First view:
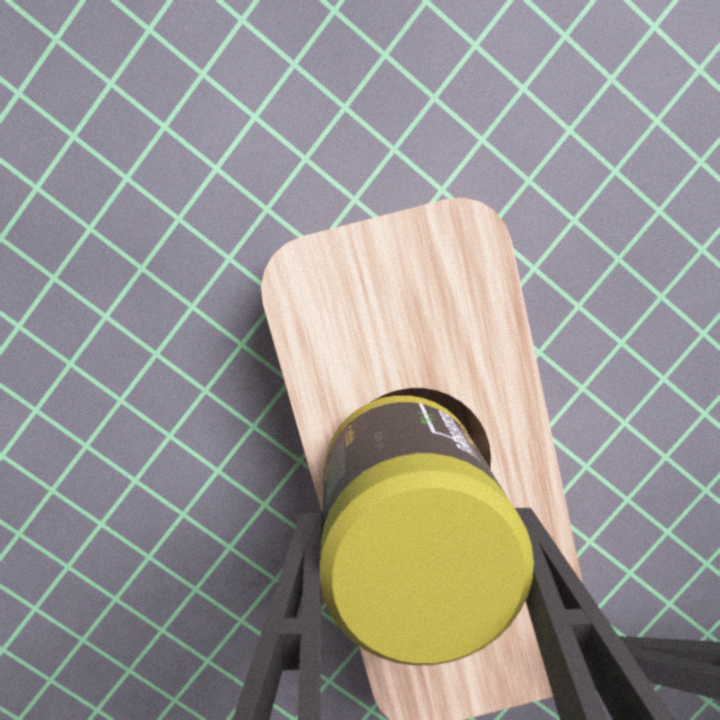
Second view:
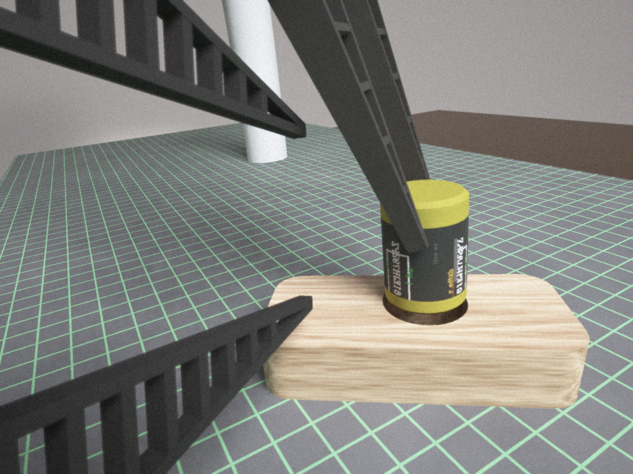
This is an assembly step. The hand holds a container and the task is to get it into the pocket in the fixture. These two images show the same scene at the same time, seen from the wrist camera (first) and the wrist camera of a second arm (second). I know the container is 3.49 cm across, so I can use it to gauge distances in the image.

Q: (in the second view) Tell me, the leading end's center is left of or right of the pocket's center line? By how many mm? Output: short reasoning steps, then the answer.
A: Leading end at (424,295), pocket at (424,301)
Gap along the axis ≈ 0.7 mm
Pushed straight in, it lands at (424,296)
Its miss has a component of 0.5 px right
Scale that way ≈ 2.34 px/mm
Offset = 0.5 / 2.34 = 0.2 mm
=> 0.2 mm right
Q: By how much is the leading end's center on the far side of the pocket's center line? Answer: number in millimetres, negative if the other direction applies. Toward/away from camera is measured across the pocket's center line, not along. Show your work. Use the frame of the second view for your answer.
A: The second view: leading end at (424,295), pocket at (424,301)
The first view: leading end at (399,465), pocket at (414,463)
Let g be the gap along the axis, d the offset away from the second view's camera, and s the offset to the right in the second view
s ≈ 0.2 mm
In the second view it looks 2.6 mm out along the axis: 0.85 g + 0.53 d = 2.6
In the first view it looks -3.5 mm across the axis (right is positive): -0.97 d + 0.23 s = -3.5
Solving: g = 0.8 mm, d = 3.7 mm
=> 3.7
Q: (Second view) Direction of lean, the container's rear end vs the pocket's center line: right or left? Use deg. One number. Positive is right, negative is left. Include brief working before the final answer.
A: Leading end at (424,295)
30 mm back along its center line: (423,233)
If it were straight, that would be at (426,233)
The difference has a component of 2.7 px left
At about 2.47 px/mm, that's 2.7 / 2.47 = 1.1 mm
Its rear end leans asin(1.1 / 30) = 2° that way, so its leading end points right
=> -2
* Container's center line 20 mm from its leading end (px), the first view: (408,501)
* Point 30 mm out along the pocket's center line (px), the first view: (434,515)
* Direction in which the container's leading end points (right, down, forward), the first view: [-0.04, -0.21, 0.98]
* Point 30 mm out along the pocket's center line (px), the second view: (426,238)
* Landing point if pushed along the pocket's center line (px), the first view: (399,464)
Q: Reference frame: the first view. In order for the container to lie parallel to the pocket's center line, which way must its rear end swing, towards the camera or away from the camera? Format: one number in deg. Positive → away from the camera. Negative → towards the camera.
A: -2
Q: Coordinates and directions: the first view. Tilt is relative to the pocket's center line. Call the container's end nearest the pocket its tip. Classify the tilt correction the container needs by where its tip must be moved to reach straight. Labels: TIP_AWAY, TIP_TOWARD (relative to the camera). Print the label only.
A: TIP_AWAY
